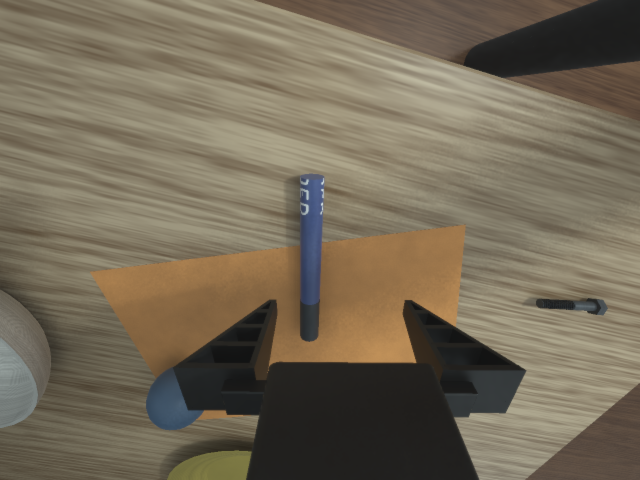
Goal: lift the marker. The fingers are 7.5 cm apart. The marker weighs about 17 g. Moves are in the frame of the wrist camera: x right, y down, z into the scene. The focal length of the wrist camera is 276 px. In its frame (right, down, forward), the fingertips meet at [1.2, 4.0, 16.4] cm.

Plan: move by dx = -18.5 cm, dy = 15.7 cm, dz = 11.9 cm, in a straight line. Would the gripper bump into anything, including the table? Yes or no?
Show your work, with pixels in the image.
Path of the gripper's tip: [340, 306] to [151, 431]
Height above the table: 5.9 cm to 2.6 cm
After 14.9 cm, a finger hits the ball at [164, 395].
Answer: Yes

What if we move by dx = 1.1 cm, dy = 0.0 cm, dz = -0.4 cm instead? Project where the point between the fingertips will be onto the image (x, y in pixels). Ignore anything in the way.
[359, 308]
